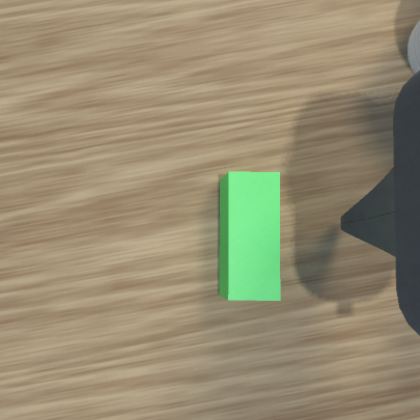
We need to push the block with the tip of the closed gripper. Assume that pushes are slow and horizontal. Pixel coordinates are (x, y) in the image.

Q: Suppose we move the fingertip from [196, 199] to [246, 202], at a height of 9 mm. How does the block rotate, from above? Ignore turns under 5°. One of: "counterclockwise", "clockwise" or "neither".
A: clockwise
